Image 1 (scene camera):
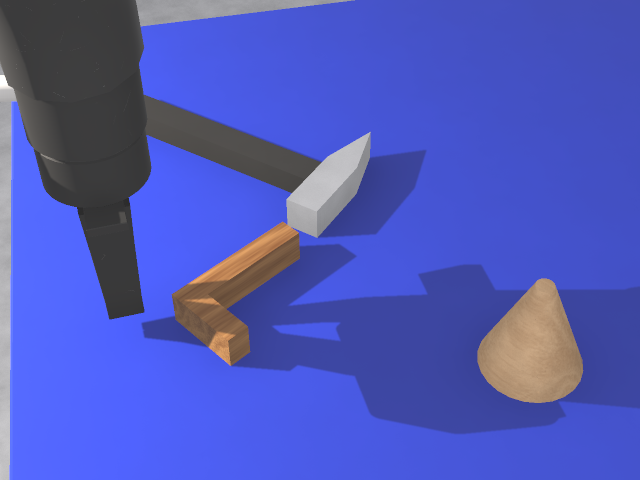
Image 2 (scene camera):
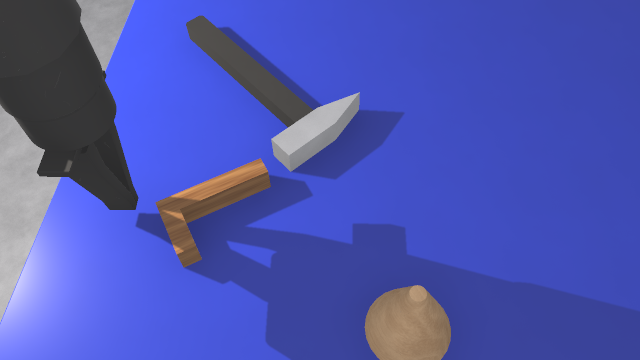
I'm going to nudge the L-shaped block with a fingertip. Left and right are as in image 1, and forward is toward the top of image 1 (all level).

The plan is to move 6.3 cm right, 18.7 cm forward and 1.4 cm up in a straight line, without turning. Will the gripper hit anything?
No
